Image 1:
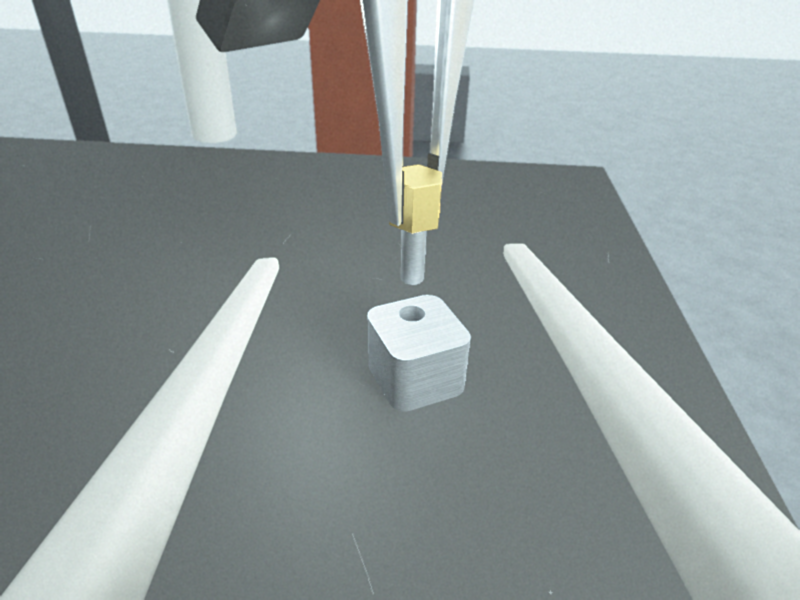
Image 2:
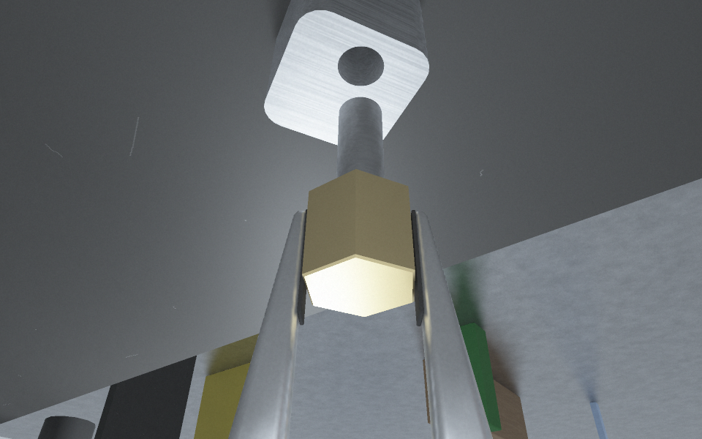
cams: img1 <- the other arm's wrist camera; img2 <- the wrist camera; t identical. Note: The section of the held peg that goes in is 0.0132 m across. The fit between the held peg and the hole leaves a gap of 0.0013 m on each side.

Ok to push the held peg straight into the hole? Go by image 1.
Yes. It's lined up and straight, so guide it straight in.
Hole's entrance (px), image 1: [411, 313]
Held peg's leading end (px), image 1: [412, 279]
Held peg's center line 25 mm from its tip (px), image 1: [413, 240]
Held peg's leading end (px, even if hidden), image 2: [360, 111]
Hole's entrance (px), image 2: [360, 66]
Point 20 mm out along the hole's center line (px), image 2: [360, 105]
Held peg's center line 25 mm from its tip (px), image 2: [360, 171]
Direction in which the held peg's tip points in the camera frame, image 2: [0.01, -0.80, 0.61]
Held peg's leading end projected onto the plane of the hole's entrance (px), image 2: [360, 65]
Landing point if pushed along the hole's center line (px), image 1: [410, 313]

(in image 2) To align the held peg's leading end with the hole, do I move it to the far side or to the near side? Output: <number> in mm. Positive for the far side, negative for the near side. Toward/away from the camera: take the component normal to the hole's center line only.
1

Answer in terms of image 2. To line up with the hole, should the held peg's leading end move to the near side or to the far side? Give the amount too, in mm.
Far side, 1 mm
